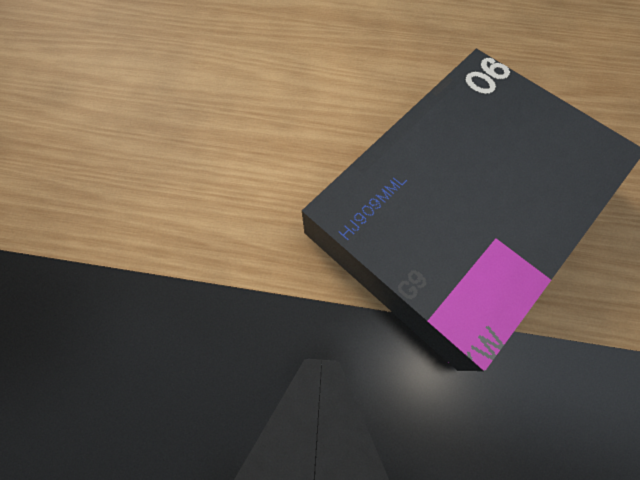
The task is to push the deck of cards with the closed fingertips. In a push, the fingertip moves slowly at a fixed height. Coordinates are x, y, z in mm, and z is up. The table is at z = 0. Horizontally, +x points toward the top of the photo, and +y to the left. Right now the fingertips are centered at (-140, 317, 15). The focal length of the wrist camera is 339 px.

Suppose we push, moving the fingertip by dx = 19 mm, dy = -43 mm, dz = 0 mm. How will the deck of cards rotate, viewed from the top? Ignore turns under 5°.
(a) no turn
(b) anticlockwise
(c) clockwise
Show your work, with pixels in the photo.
The push goes from (321, 366) to (466, 300).
In the photo, it goes mostly right.
The center of mass is at (467, 193). Projected to the push's height, it's at (473, 186).
The push's line passes below the center of mass.
Pushing right, below the center of mass, turns it counterclockwise.
Answer: b
